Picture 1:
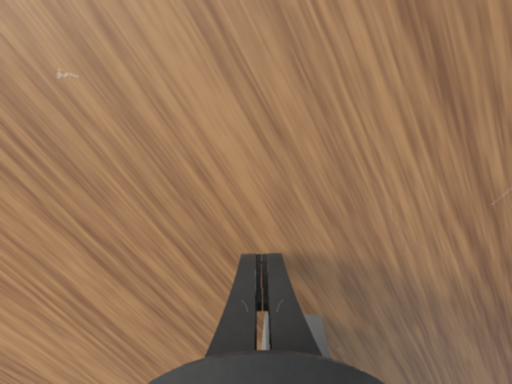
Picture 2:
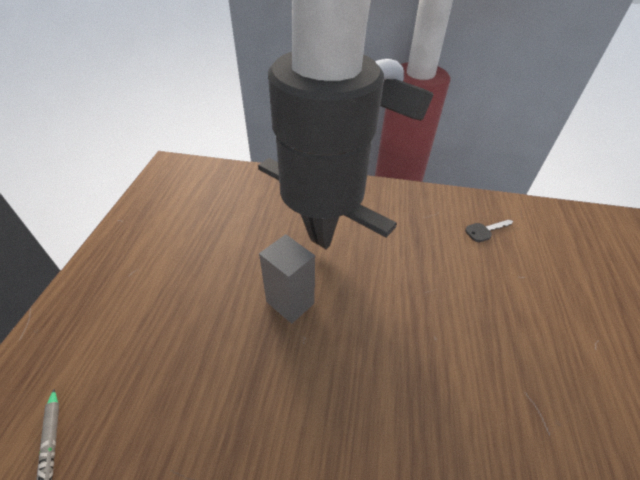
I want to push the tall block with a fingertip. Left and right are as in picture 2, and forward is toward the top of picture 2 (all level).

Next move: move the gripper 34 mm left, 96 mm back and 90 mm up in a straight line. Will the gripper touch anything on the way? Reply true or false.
true
